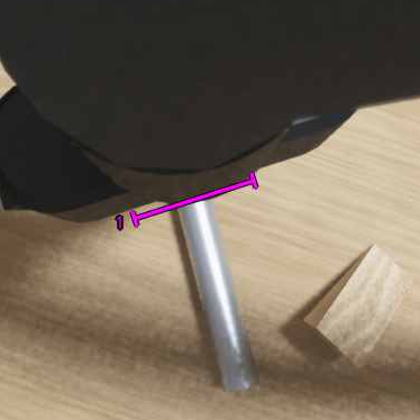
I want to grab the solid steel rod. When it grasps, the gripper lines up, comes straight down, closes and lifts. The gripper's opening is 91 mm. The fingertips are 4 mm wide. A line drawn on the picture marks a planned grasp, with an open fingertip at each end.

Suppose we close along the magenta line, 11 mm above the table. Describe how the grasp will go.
It swings in the fingers, since they grip too far from its center of mass.
